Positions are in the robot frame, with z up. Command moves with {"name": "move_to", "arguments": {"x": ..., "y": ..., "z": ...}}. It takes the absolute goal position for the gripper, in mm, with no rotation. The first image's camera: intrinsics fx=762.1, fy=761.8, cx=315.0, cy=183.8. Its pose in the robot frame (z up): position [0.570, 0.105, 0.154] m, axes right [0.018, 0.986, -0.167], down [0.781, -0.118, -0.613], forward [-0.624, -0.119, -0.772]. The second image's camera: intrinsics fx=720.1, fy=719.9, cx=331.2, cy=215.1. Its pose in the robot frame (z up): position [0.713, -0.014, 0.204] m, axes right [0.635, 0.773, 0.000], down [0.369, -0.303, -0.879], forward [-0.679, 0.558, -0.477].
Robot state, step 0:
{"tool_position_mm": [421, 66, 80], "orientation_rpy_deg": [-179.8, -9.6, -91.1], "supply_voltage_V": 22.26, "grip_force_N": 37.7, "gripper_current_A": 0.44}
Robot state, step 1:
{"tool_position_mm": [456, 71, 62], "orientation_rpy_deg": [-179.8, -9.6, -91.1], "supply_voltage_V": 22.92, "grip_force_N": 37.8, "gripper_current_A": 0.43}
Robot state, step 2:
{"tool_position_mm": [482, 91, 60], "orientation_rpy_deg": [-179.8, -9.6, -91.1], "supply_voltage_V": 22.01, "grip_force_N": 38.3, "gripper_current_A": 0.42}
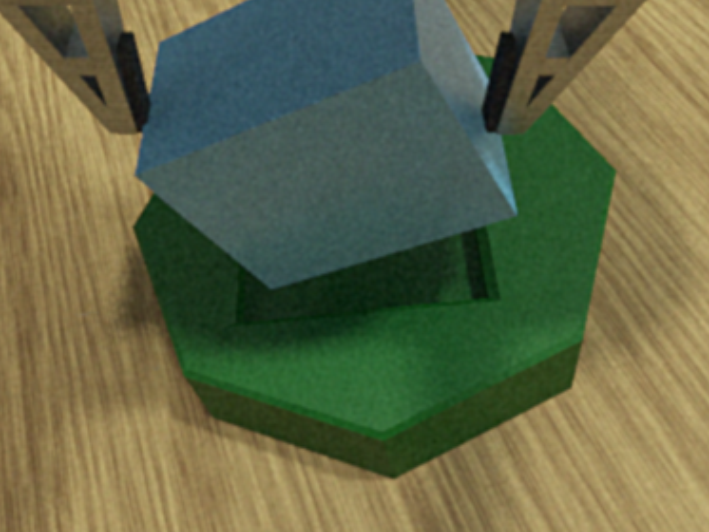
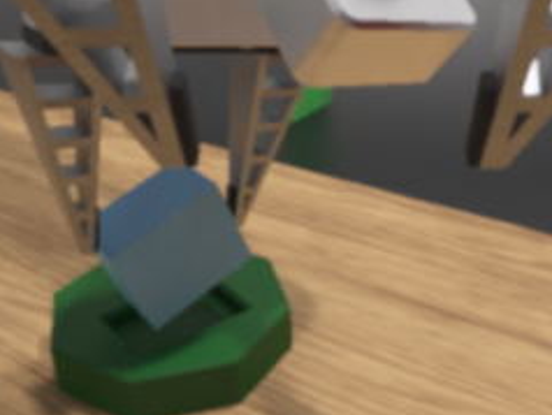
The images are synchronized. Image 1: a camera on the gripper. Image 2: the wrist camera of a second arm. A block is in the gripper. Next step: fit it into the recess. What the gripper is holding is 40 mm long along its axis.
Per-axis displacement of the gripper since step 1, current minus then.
[26, 20, -2]

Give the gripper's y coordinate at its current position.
91
